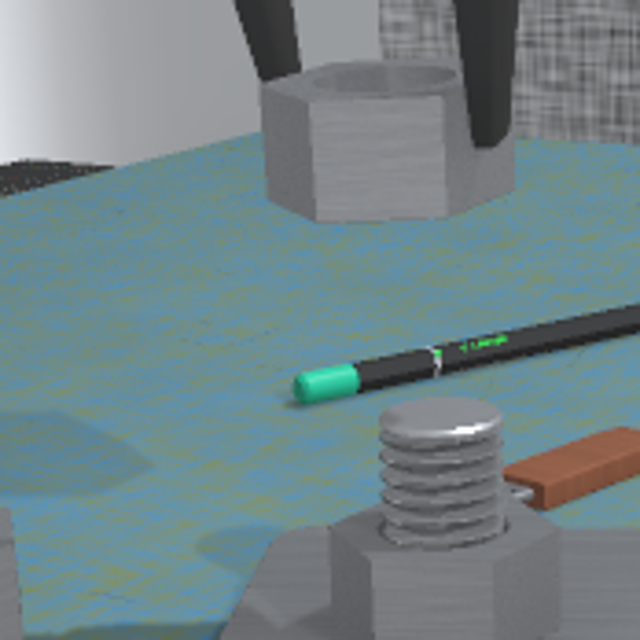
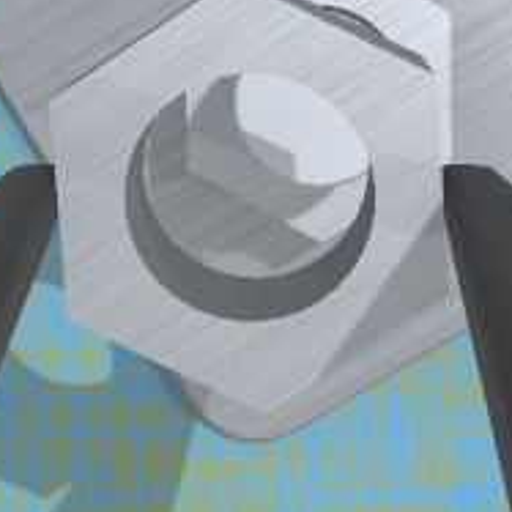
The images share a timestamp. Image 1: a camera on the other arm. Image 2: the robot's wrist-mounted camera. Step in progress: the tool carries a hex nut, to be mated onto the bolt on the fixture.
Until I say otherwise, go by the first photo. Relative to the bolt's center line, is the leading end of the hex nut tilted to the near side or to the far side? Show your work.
If it were straight, the hex nut would be seen about 80° from end-on
It's seen about 77° from end-on
Its rear end leans 80 - 77 = 3° to the near side, so its leading end points to the far side
Answer: far side
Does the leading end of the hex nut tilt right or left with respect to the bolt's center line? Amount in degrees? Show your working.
Leading end at (390,196)
10 mm back along its center line: (387,127)
If it were straight, that would be at (388,127)
The difference has a component of 1.3 px left
At about 6.84 px/mm, that's 1.3 / 6.84 = 0.2 mm
Its rear end leans asin(0.2 / 10) = 1° that way, so its leading end points right
Answer: 1° right
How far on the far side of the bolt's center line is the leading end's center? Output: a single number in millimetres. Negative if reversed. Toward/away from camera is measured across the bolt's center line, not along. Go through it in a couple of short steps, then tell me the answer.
Leading end at (390,196), bolt at (440,413)
Gap along the axis ≈ 33.2 mm
Pushed straight on, it lands at (398,413)
Its miss has a component of 1.9 px to the far side
Scale that way ≈ 1.82 px/mm
Offset = 1.9 / 1.82 = 1.0 mm
Answer: 1.0
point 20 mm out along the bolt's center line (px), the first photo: (437,284)
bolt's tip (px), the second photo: (318,103)
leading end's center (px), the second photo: (255,166)
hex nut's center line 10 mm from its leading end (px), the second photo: (252,184)
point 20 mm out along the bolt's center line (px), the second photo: (318,119)
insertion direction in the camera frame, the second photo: [0.03, -0.07, 1.00]
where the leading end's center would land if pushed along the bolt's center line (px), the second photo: (265,132)
